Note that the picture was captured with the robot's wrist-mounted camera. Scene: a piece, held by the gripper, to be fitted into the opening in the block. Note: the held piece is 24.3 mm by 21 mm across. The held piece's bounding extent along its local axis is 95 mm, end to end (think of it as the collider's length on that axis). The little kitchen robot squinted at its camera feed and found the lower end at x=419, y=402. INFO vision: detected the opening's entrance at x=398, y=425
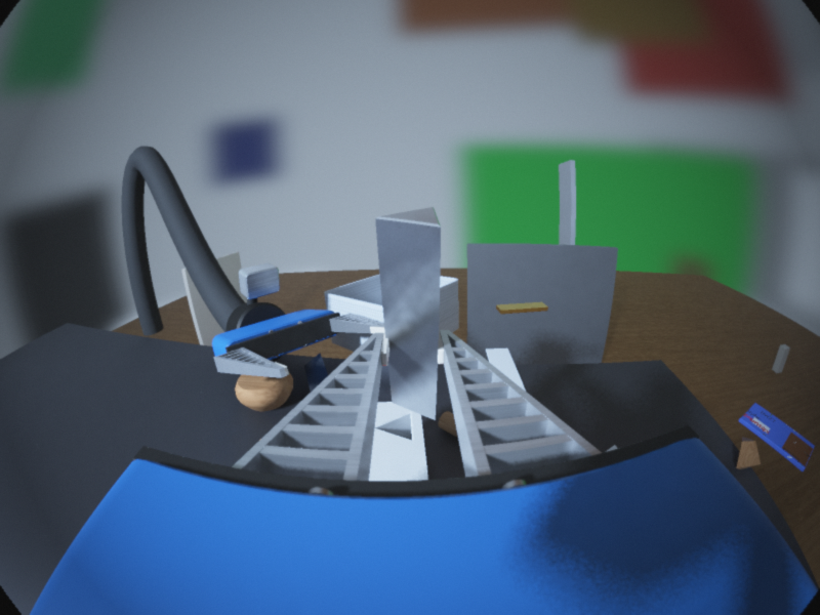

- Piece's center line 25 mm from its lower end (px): x=419, y=367
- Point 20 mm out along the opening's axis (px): x=396, y=399
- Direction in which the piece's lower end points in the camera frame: [0.03, 0.84, 0.54]
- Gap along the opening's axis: 25.4 mm
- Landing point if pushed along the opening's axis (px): x=421, y=438

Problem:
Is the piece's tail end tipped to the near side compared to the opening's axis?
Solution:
Yes

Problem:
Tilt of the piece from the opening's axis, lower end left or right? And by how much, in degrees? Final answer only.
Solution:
Left, 1 deg

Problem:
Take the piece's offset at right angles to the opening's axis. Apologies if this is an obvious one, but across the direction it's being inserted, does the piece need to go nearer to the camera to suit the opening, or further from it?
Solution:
further
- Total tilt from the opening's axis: 14 deg
